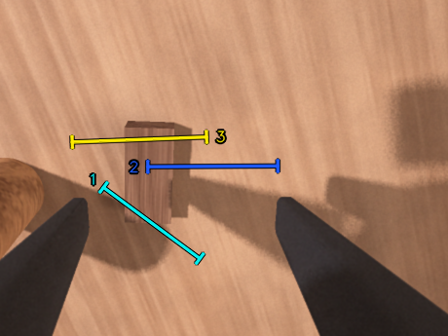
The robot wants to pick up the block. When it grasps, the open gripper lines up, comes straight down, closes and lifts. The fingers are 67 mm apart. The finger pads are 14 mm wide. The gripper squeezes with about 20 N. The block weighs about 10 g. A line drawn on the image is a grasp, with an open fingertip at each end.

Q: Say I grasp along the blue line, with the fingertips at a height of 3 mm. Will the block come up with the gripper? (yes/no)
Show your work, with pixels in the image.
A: Open fingertips: (147, 166) and (277, 165)
Way in: a finger hits the block at (144, 163).
Answer: no
